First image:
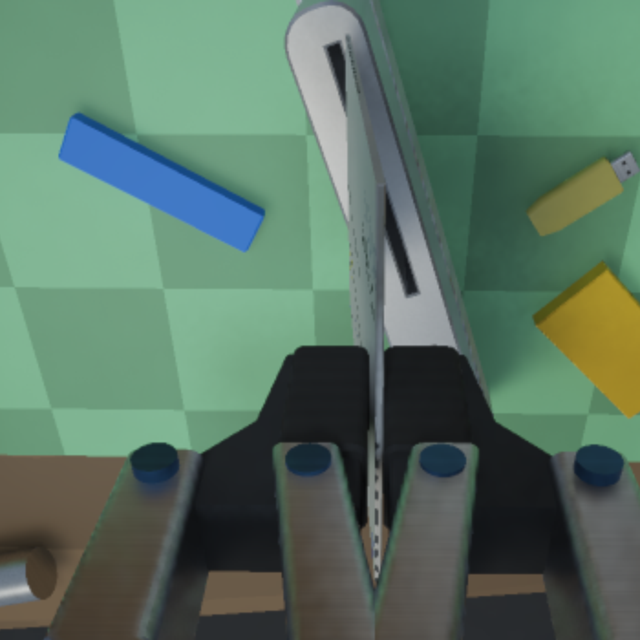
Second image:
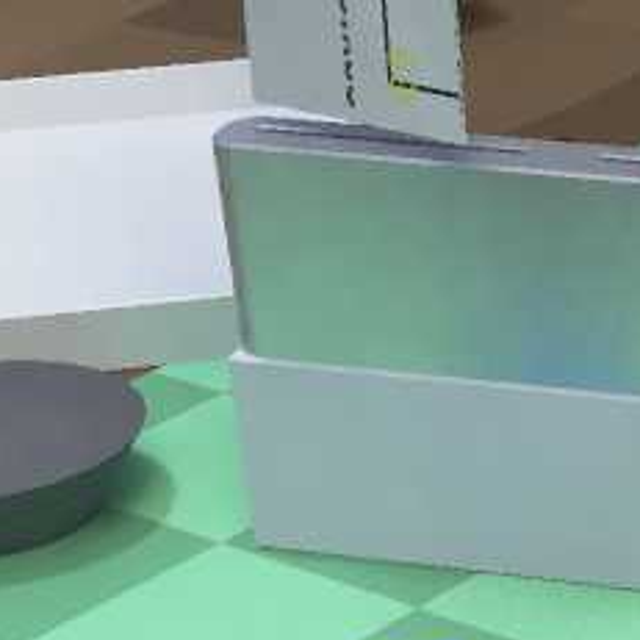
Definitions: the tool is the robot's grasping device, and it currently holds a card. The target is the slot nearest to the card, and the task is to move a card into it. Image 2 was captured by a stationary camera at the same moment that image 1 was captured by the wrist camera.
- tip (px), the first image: [349, 179]
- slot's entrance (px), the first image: [376, 182]
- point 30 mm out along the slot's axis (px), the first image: [376, 238]
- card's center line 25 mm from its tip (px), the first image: [355, 223]
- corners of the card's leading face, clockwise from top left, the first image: [345, 41], [349, 41], [353, 292], [349, 292]
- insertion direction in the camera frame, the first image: [0.02, -0.60, 0.80]
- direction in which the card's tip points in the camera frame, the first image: [-0.05, -0.58, 0.81]
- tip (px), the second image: [357, 122]
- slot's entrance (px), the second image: [389, 139]
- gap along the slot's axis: 4.6 mm
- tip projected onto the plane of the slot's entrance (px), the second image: [360, 145]
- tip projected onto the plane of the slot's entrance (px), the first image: [350, 171]

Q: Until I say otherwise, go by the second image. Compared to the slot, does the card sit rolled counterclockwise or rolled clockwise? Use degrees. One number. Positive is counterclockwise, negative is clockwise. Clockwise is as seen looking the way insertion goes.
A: -18

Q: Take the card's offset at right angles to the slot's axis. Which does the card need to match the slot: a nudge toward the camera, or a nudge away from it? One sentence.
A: It needs a nudge away from the camera.

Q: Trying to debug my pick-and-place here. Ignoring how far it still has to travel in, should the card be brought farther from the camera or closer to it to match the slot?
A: Farther

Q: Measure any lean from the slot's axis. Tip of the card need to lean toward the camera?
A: No

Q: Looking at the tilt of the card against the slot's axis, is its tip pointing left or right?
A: left

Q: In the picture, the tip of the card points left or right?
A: left

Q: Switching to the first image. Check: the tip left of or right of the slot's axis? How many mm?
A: 5.7 mm left

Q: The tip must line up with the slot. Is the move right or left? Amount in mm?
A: 5.7 mm right
